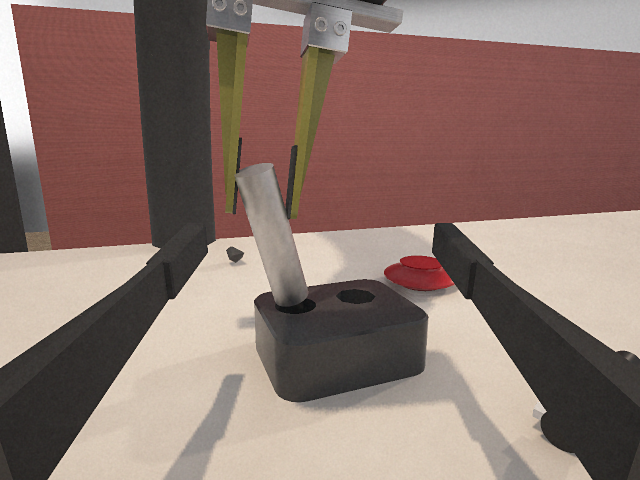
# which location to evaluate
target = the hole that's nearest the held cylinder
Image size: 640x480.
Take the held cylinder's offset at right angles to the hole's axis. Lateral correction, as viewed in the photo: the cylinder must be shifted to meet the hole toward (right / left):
Right
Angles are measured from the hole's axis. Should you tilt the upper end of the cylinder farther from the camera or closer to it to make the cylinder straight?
farther
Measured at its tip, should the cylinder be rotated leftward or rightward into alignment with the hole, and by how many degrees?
Leftward, 13°
